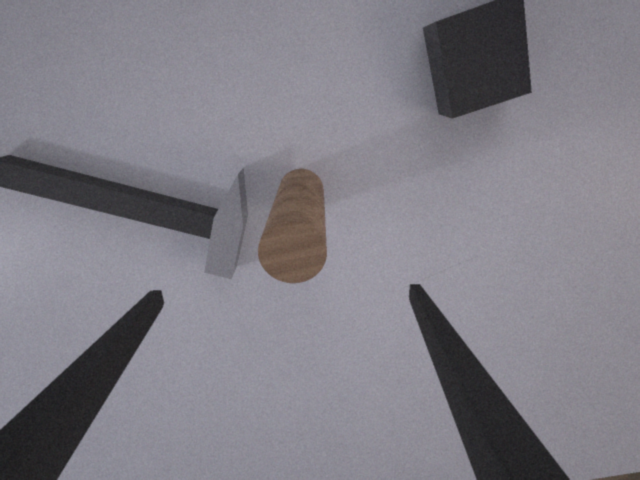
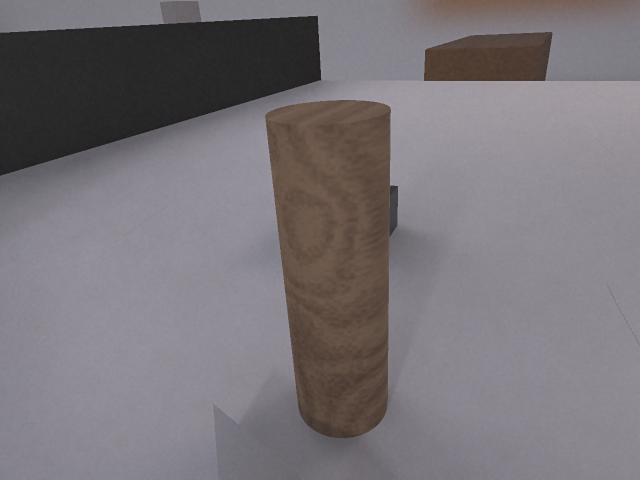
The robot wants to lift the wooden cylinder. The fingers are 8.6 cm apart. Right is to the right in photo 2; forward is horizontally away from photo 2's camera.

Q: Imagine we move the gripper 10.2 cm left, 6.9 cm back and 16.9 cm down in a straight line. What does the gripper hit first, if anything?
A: Nothing
